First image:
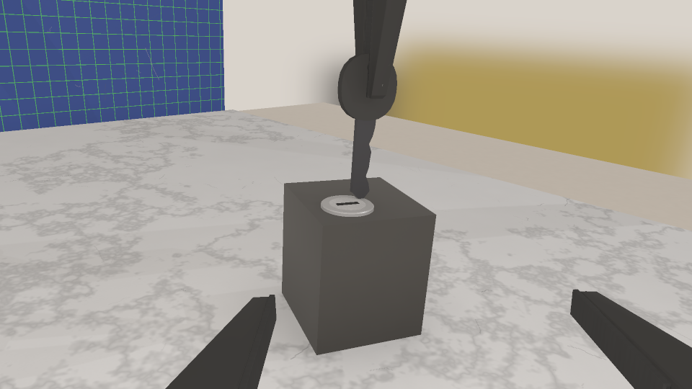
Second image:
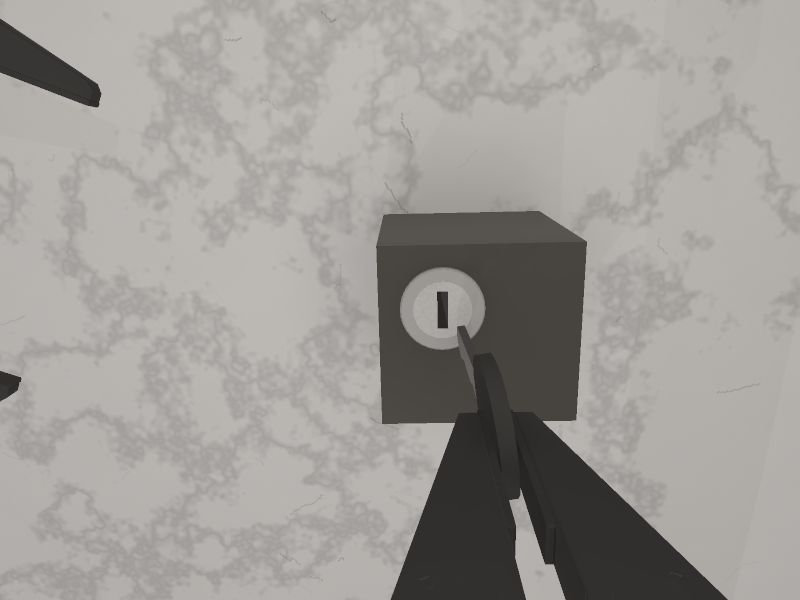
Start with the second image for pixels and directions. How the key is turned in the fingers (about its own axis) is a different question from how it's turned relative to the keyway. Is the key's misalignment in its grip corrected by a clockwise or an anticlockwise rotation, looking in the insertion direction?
Clockwise
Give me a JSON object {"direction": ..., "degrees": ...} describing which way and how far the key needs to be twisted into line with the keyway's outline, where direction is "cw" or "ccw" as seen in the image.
{"direction": "cw", "degrees": 8}
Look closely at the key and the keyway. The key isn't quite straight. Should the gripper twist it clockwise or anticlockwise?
clockwise
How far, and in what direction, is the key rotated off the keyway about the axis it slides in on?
8 degrees counterclockwise
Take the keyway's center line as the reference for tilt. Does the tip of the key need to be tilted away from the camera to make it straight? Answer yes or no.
yes
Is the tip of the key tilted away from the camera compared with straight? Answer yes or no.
no
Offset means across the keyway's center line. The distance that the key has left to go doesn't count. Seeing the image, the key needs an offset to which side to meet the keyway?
The left
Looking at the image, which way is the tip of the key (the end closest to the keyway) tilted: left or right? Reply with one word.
left
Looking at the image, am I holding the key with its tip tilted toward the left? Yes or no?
Yes
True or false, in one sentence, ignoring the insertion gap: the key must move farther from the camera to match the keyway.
False, it must not move farther from the camera.
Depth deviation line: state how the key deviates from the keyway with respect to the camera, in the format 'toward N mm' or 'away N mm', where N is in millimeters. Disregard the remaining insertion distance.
away 8.4 mm
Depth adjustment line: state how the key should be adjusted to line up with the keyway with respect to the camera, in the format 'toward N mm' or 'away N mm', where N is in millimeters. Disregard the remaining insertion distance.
toward 8.4 mm
